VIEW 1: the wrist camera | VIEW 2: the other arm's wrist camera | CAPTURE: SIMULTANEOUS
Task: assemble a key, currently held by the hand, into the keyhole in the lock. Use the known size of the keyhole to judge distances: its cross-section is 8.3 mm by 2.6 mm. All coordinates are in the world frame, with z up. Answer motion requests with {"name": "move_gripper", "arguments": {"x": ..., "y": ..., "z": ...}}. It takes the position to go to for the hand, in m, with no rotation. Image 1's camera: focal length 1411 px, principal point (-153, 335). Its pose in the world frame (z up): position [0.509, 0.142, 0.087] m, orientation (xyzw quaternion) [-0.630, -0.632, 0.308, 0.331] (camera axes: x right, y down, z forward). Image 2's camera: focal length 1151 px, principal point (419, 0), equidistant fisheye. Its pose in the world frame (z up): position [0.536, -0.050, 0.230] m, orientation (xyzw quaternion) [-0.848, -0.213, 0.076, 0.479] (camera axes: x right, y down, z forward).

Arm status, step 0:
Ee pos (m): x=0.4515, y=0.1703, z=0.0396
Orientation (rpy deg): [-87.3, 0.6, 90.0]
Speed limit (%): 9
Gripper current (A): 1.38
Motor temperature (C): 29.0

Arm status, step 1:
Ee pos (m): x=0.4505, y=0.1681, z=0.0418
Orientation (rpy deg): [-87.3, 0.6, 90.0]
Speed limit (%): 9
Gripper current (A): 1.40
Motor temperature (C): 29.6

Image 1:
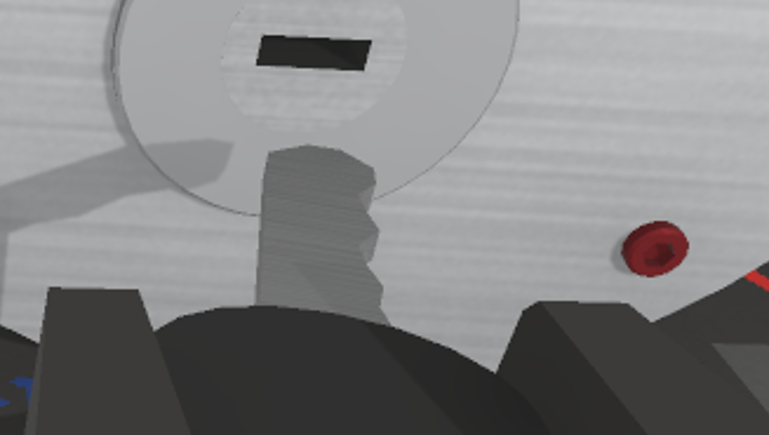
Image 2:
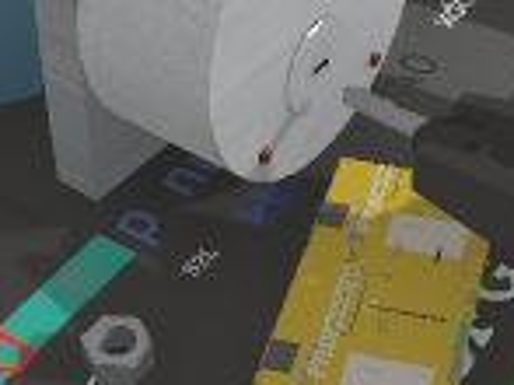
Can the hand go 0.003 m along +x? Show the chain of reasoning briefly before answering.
Now at x=0.4505, y=0.1681, z=0.0418
Move by x=0.0030, y=0.0000, z=0.0000
x: 0.4505 + 0.0030 = 0.4535
y: 0.1681 + 0.0000 = 0.1681
z: 0.0418 + 0.0000 = 0.0418
Final answer: {"name": "move_gripper", "arguments": {"x": 0.4535, "y": 0.1681, "z": 0.0418}}
